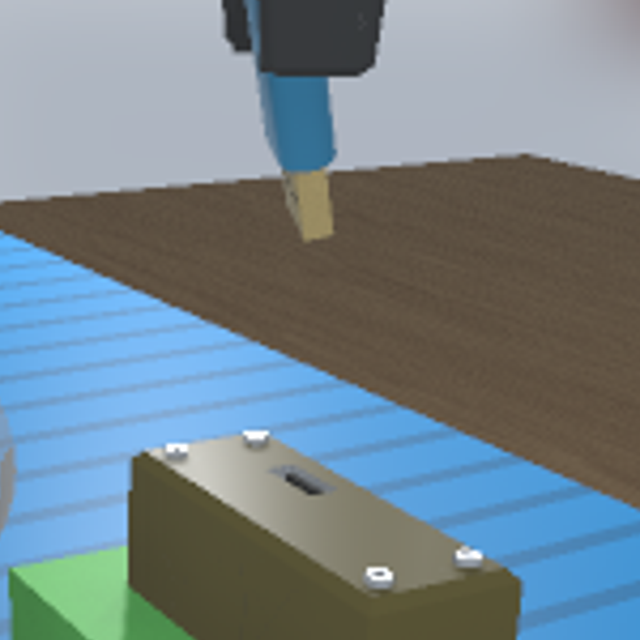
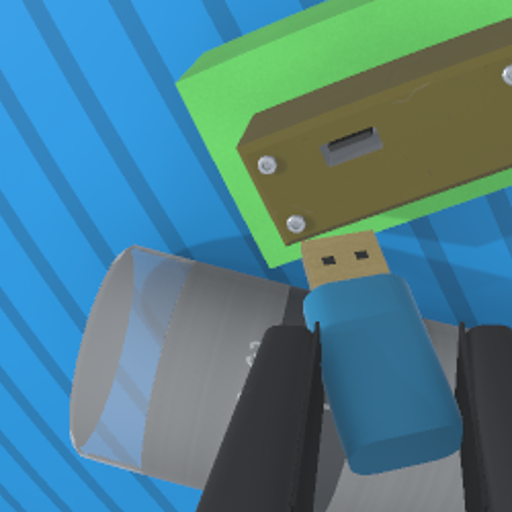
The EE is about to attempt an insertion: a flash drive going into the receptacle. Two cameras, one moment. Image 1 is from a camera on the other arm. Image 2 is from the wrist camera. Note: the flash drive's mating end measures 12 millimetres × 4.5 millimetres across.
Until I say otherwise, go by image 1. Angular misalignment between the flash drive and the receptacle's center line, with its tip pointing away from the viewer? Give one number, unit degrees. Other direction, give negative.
19
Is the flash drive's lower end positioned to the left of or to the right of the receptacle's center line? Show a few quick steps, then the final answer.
Tip at (310, 219), receptacle at (301, 479)
Gap along the axis ≈ 41.1 mm
Pushed straight in, it lands at (294, 479)
Its miss has a component of 6.9 px to the left
Scale that way ≈ 6.43 px/mm
Offset = 6.9 / 6.43 = 1.1 mm
=> Left
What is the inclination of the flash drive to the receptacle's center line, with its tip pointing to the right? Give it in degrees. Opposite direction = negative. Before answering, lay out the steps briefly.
Tip at (310, 219)
20 mm back along its center line: (294, 97)
If it were straight, that would be at (318, 82)
The difference has a component of 22.9 px to the left
At about 7.05 px/mm, that's 22.9 / 7.05 = 3.2 mm
Its tail end leans asin(3.2 / 20) = 9° that way, so its tip points to the right
=> 9
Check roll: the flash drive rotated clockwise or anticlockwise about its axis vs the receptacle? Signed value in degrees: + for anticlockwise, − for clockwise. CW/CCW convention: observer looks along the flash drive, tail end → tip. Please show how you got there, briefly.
Across its tip, its midline runs from (295, 223) to (324, 216)
Matched to the receptacle, that would run from (297, 225) to (322, 213)
So it's rolled about 21° clockwise
=> -21
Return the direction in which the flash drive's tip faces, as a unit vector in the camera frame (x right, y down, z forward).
[0.17, 0.78, 0.60]
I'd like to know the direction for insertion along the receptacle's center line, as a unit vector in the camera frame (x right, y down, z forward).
[-0.03, 0.94, 0.33]
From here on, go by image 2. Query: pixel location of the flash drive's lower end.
(337, 244)
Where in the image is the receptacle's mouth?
(351, 146)
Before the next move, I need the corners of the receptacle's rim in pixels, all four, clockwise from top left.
(318, 146), (374, 125), (383, 147), (328, 167)
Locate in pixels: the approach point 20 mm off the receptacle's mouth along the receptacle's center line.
(345, 185)
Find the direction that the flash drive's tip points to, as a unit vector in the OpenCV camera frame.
[-0.26, -0.63, 0.73]
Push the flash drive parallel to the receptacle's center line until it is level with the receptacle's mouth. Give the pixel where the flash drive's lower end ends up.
(350, 151)
